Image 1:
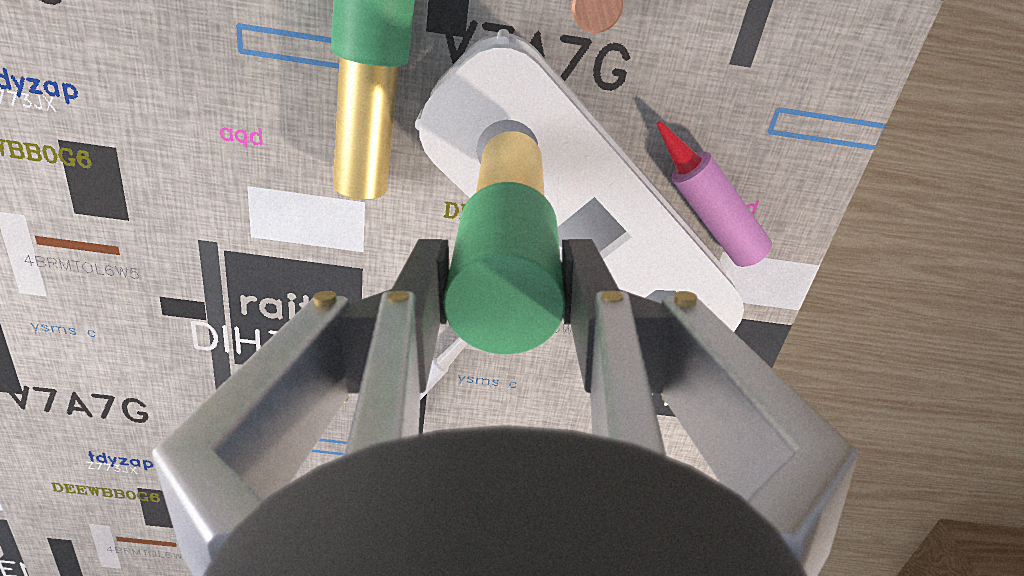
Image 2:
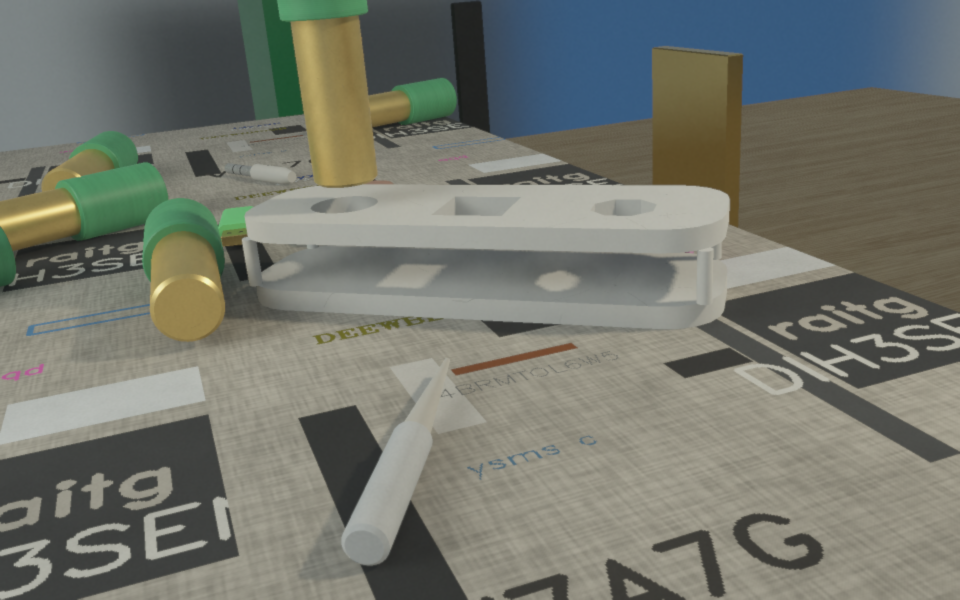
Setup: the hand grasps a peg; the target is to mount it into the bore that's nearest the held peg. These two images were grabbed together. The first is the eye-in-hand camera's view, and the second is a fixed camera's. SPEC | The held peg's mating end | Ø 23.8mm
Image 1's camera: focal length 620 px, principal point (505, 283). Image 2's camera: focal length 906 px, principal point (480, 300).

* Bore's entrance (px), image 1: (507, 150)
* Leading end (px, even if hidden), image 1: (512, 159)
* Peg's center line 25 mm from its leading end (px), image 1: (510, 184)
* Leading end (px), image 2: (346, 180)
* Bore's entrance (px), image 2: (344, 204)
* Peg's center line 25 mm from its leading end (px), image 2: (337, 113)
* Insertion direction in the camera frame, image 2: [0.07, 0.94, 0.35]
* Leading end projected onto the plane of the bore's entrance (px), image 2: (349, 203)
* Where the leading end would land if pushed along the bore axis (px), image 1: (512, 152)
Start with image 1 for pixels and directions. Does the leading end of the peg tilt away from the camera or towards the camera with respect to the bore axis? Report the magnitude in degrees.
1° towards
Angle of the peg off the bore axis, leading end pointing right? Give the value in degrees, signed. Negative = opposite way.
1
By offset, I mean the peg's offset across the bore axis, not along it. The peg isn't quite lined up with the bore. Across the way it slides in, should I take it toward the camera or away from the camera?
toward
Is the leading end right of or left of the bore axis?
Right
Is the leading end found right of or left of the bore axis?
Right
